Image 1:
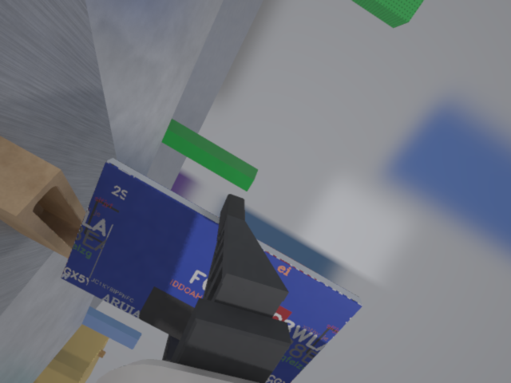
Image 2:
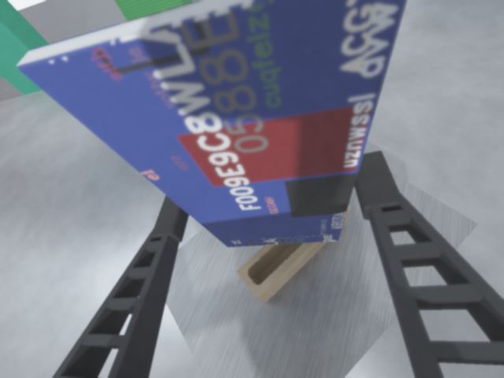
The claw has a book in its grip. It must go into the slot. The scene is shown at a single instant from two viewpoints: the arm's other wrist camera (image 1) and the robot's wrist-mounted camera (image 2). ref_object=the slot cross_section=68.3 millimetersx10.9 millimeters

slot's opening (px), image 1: (67, 225)
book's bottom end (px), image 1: (85, 222)
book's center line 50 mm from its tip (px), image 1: (189, 278)
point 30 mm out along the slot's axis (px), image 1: (129, 258)
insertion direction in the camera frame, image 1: [-0.86, -0.50, -0.09]
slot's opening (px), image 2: (294, 238)
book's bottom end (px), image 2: (279, 239)
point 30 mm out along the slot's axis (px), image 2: (289, 220)
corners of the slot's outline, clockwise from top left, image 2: (245, 272), (326, 196), (340, 207), (257, 287)
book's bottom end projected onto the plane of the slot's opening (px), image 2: (281, 242)
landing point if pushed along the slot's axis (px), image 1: (69, 213)
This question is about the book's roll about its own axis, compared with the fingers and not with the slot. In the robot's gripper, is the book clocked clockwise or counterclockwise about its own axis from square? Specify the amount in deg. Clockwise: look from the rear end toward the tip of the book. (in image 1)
clockwise, 1°
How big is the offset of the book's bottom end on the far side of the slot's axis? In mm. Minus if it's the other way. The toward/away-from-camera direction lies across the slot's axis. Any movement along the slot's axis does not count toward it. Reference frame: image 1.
-7
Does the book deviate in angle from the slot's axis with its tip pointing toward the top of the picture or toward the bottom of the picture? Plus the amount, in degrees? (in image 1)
0°
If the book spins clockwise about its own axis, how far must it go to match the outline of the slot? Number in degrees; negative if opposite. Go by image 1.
-40
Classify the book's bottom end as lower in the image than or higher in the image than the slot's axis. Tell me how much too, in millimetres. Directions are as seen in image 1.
higher, 4 mm
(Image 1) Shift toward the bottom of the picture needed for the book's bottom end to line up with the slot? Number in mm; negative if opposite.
4
